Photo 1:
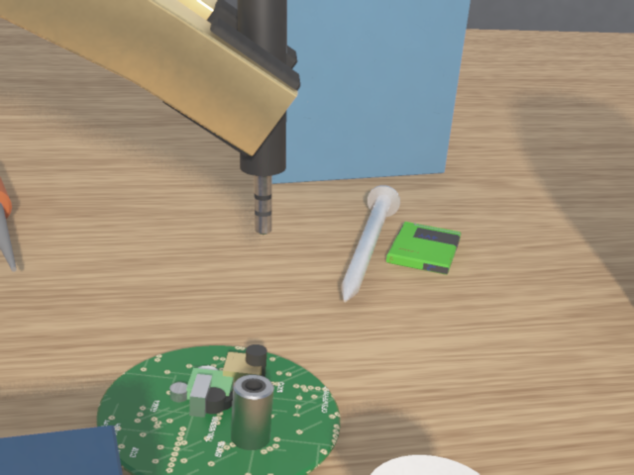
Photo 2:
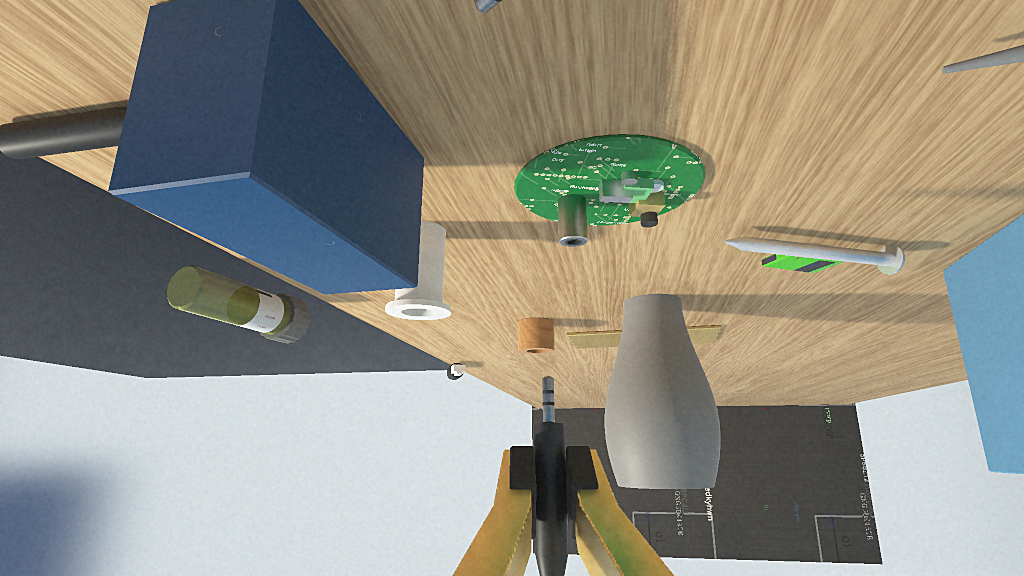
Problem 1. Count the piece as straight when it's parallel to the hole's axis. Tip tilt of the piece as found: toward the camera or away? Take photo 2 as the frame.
As found, the tip is tilted 3° away from the camera.

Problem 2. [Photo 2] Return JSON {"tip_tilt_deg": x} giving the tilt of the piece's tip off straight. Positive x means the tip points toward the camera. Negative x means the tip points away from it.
{"tip_tilt_deg": -3}

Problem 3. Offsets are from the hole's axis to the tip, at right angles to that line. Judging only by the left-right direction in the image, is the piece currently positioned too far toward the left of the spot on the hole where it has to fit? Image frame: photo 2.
Yes

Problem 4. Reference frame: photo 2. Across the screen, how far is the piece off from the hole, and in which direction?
9.0 mm to the left

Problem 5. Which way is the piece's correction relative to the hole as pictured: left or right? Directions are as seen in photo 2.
Right

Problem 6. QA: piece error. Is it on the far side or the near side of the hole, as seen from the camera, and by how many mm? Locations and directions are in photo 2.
Near side, 0.9 mm
